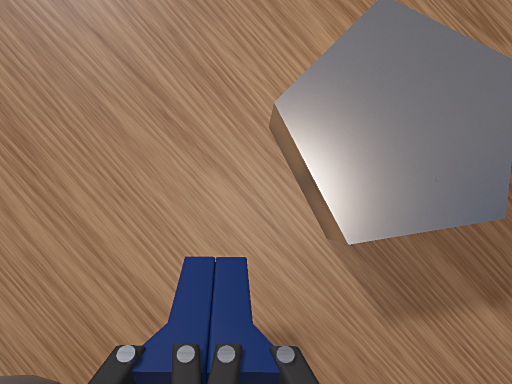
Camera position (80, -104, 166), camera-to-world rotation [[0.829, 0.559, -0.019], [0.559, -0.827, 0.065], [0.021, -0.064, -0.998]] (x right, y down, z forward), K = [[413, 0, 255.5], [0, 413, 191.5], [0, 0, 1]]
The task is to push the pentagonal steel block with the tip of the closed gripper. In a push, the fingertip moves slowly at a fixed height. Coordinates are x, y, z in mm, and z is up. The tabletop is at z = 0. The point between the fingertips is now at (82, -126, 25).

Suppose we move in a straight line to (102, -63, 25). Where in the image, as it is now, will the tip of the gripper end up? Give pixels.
(367, 154)

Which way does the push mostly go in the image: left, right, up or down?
right

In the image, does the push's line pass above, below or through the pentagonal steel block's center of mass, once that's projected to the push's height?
Through it

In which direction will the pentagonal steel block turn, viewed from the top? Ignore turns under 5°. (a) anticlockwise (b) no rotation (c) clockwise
b
